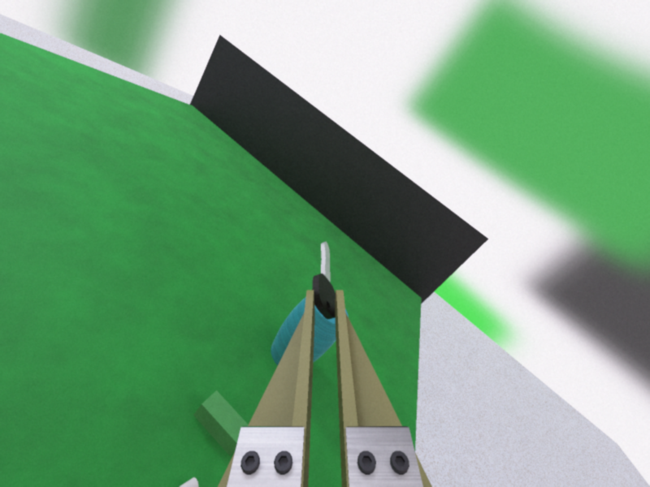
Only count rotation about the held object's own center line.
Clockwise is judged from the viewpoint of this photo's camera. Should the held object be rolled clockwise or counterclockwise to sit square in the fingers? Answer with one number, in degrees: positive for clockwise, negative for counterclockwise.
26.7
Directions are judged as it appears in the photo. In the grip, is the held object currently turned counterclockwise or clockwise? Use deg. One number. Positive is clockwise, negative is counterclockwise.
-26.7
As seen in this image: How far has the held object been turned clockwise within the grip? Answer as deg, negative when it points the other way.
-26.7
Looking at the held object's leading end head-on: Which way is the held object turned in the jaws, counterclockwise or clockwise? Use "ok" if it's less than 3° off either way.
clockwise
